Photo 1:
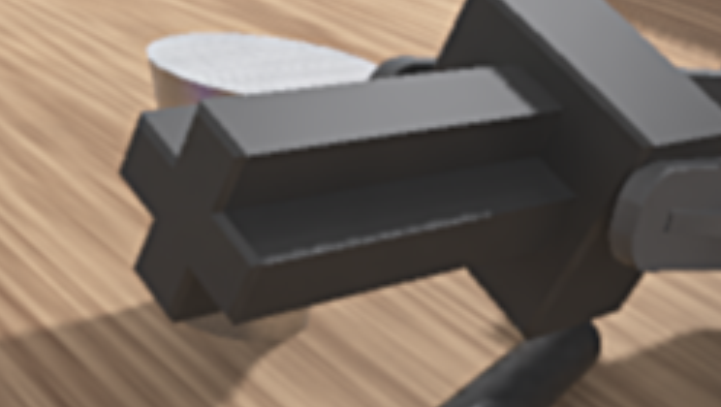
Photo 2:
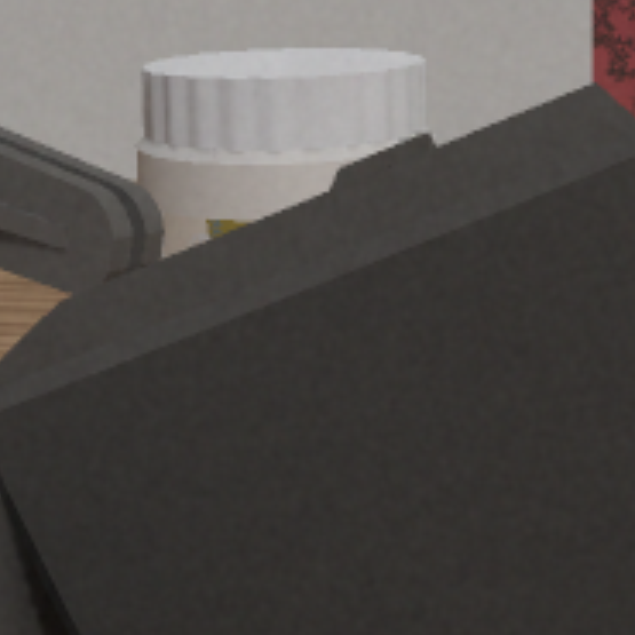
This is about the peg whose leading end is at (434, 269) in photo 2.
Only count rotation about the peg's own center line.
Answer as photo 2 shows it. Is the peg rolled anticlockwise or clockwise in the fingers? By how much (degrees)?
anticlockwise, 21 degrees

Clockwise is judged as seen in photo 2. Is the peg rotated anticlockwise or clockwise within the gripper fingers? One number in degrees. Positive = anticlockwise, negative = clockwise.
21
